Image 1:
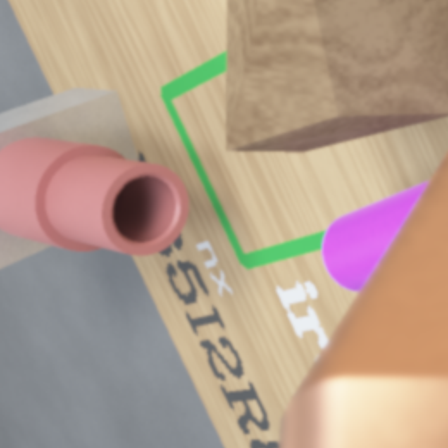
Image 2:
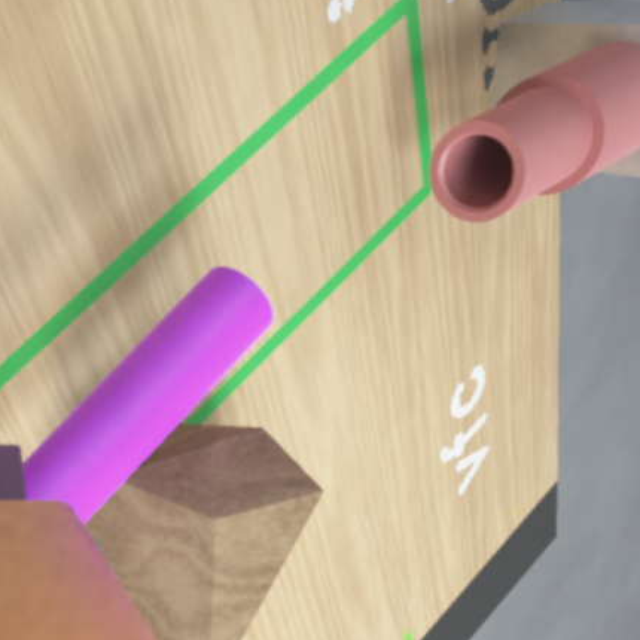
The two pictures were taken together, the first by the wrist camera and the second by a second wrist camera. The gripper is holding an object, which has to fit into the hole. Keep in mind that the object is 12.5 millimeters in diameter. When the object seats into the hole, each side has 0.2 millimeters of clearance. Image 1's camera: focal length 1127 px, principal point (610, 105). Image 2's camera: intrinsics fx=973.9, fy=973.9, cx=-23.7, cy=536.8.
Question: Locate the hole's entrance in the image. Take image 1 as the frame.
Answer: (146, 209)

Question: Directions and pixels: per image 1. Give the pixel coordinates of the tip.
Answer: (357, 252)

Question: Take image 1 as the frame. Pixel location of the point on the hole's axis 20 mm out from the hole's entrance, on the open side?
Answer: (205, 221)

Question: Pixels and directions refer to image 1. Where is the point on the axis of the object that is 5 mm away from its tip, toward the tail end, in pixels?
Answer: (375, 245)

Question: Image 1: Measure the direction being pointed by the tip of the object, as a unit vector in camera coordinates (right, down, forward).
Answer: [-0.68, 0.28, 0.67]

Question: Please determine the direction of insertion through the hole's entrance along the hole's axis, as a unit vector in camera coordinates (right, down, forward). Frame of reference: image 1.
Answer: [-0.79, -0.05, 0.62]

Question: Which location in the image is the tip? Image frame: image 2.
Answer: (238, 299)

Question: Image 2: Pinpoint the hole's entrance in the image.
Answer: (475, 172)

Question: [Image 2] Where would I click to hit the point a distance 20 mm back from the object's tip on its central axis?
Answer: (153, 388)

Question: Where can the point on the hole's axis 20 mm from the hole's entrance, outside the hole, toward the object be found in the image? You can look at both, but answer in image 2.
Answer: (407, 209)

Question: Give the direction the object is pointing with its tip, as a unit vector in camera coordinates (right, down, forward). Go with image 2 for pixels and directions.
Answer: [0.68, -0.71, 0.18]

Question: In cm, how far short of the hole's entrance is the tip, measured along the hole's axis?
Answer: 6.22 cm

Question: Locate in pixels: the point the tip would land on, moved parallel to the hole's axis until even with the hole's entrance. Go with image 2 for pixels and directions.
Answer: (475, 172)

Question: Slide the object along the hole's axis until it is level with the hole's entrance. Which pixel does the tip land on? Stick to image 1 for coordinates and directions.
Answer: (146, 210)

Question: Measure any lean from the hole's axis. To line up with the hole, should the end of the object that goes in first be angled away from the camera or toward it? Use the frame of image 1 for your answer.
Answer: toward

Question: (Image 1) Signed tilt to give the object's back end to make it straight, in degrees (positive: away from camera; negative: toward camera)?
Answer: +11.3°

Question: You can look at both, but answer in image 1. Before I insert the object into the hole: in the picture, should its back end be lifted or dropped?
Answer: Dropped

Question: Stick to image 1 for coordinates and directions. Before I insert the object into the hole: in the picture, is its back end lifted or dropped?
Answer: Lifted
